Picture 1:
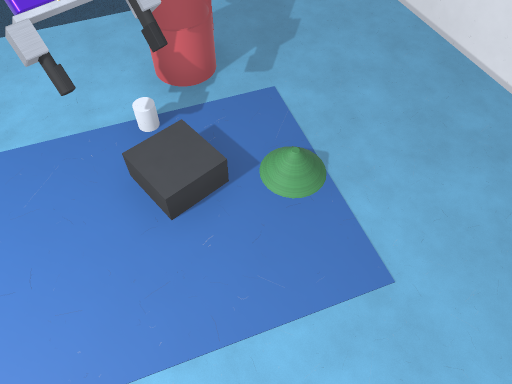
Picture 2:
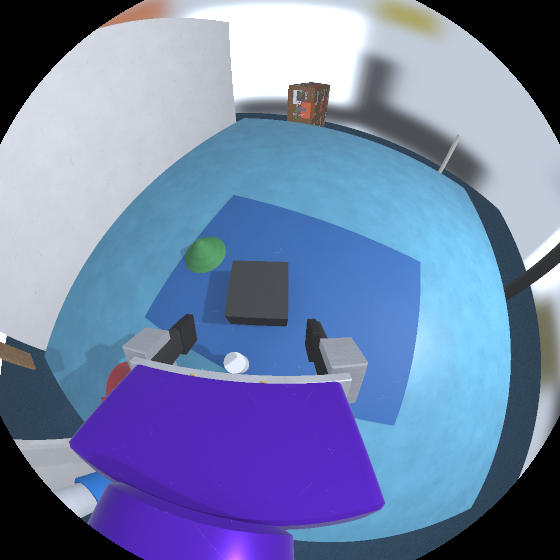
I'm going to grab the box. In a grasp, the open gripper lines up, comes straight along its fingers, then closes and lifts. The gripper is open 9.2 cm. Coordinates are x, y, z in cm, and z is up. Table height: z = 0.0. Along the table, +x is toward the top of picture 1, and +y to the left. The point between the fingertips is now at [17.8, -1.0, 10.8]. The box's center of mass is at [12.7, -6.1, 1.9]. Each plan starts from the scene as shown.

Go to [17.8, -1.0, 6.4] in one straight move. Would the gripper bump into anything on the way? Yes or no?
No

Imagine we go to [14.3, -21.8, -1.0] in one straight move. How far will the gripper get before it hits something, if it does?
About 13.0 cm

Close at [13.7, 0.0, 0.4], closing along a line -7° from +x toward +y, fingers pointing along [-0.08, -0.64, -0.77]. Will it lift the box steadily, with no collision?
No.
